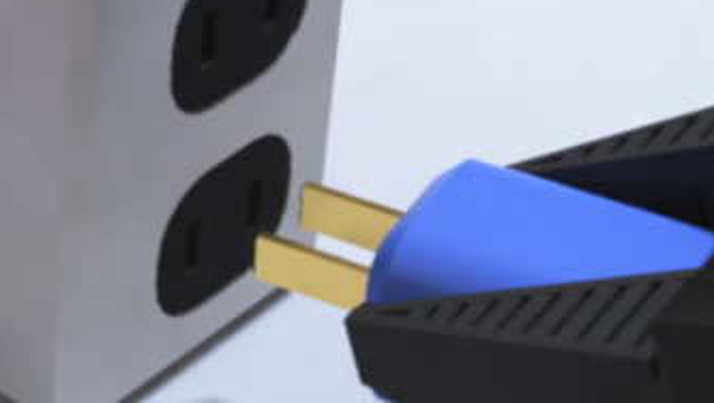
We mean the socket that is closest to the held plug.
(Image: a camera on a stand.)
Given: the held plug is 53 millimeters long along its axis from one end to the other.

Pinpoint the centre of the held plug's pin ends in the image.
[278, 227]

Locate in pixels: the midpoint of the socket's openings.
[225, 225]

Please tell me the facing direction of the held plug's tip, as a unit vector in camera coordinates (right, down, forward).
[-0.82, -0.29, 0.50]

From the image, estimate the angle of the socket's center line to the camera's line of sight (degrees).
62°

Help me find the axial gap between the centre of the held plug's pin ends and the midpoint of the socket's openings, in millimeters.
9 mm

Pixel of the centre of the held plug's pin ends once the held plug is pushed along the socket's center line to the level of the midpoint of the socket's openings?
[218, 197]

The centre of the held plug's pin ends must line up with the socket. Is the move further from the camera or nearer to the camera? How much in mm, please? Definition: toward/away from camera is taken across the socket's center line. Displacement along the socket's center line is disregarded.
further, 5 mm

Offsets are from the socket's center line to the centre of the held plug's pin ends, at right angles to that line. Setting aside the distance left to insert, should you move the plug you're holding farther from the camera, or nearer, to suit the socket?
Farther

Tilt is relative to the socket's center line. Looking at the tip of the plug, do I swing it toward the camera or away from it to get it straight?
Away

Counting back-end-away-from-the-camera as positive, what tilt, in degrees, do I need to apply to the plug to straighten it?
-7 degrees

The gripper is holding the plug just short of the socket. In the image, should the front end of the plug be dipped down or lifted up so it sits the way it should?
up

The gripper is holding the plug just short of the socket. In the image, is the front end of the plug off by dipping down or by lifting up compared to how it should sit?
down

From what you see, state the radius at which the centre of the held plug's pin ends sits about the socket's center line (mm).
6 mm
